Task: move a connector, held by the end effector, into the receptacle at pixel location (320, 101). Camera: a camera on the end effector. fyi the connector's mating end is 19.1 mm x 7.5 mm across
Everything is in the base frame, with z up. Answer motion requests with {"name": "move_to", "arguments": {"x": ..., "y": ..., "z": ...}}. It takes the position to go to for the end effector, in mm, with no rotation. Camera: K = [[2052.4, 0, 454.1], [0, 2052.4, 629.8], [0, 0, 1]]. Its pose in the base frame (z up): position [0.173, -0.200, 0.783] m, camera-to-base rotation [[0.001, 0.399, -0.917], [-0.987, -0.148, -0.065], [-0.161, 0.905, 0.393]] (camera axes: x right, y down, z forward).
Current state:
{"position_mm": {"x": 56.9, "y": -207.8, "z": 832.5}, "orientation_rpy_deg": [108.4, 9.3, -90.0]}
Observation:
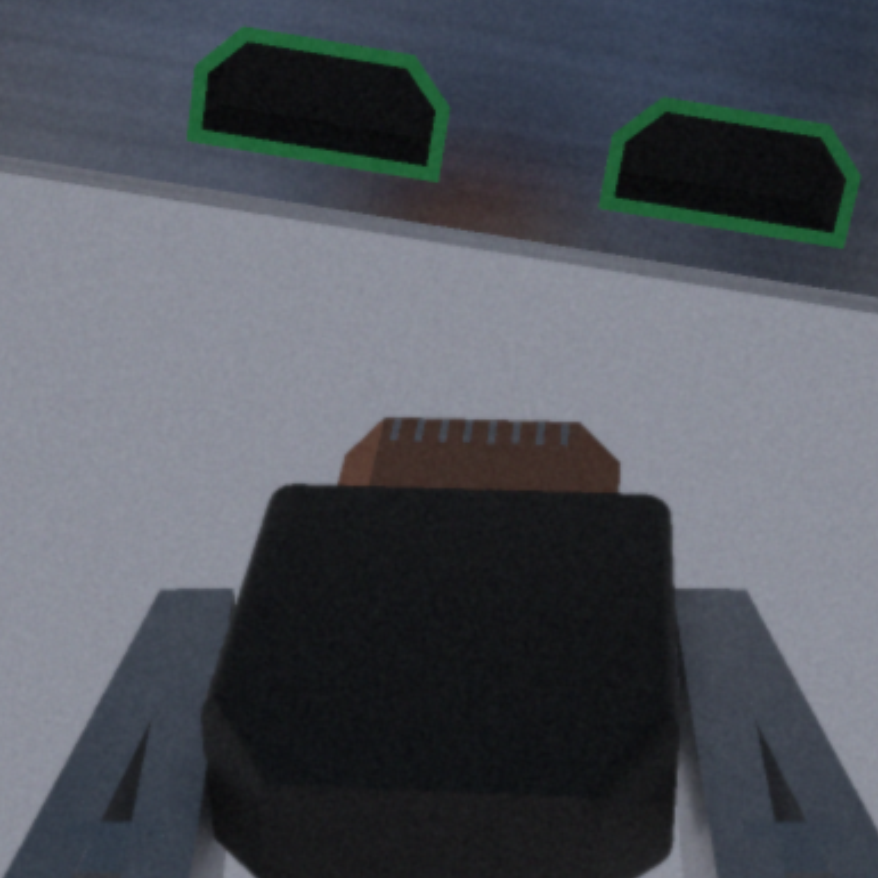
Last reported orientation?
[108.4, 9.3, -90.0]

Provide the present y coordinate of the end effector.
-207.8
